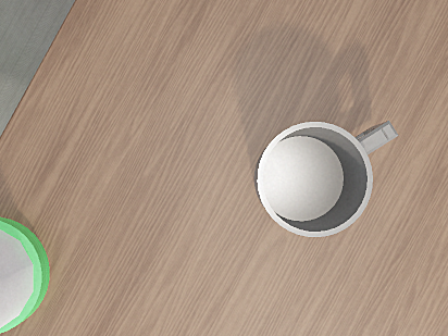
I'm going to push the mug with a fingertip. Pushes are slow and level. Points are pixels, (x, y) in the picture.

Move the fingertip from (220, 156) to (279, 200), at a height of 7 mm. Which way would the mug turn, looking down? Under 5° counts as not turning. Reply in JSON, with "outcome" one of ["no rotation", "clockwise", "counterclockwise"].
{"outcome": "counterclockwise"}
